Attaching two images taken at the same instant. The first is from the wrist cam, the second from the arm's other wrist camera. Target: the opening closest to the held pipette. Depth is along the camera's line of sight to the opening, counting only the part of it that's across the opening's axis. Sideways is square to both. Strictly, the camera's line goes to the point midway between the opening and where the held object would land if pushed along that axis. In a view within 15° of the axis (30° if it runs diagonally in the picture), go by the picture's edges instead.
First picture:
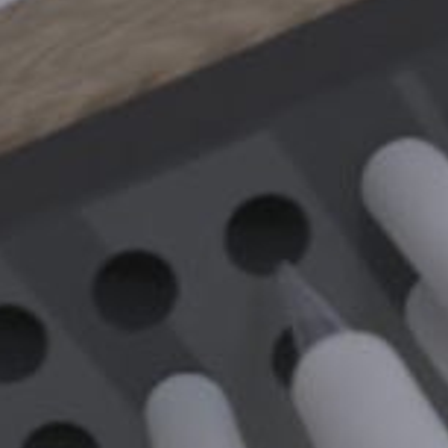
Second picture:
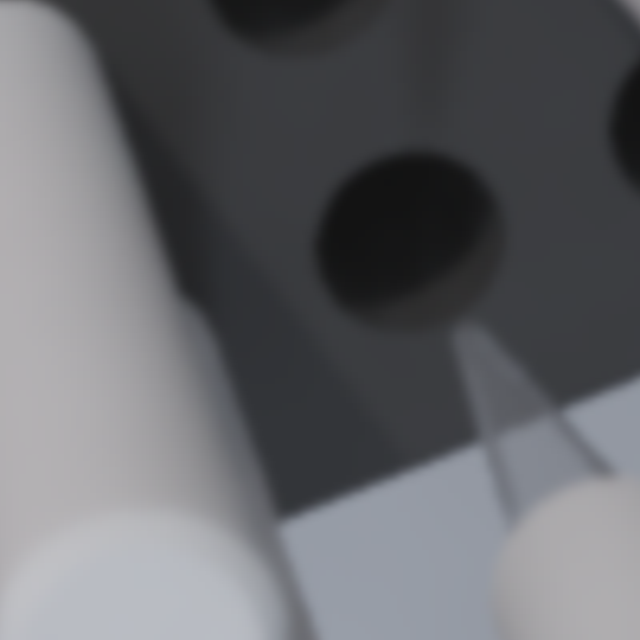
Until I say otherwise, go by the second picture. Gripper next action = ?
It's lined up and straight, so guide it straight in.
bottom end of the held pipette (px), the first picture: (282,267)
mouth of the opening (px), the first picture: (267,235)
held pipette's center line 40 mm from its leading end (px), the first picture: (358,403)
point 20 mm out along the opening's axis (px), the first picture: (297,288)
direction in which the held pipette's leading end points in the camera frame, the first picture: [-0.03, -0.40, 0.92]
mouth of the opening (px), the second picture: (410,242)
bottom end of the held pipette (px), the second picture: (468,335)
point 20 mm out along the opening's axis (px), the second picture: (473,358)
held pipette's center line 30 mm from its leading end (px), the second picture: (585,545)
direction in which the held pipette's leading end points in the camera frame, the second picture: [-0.03, -0.40, 0.92]
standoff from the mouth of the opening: 14.5 mm
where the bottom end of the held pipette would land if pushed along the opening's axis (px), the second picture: (422,253)
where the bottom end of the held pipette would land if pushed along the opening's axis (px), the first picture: (261,230)
